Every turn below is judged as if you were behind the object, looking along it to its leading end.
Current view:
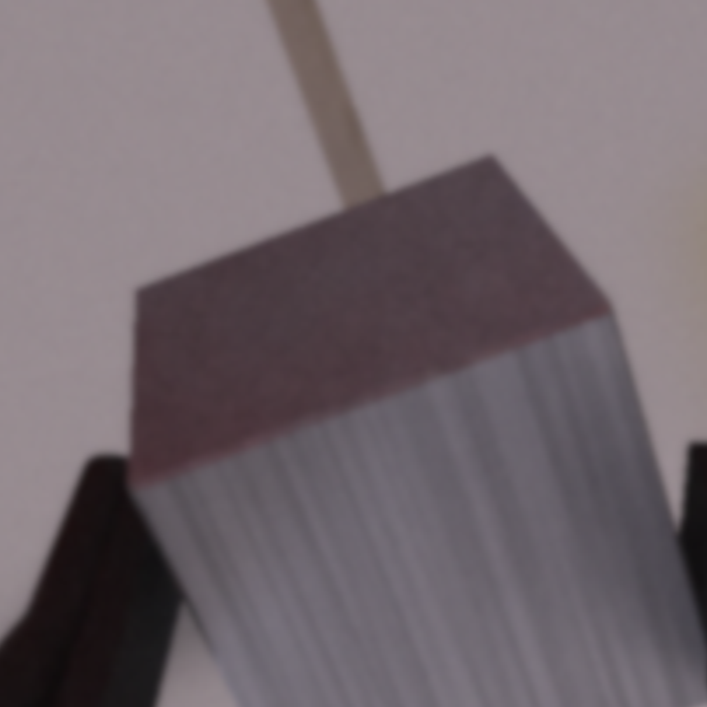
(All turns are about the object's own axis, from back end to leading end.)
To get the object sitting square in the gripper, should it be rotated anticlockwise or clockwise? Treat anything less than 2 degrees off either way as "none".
clockwise
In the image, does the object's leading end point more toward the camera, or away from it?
away
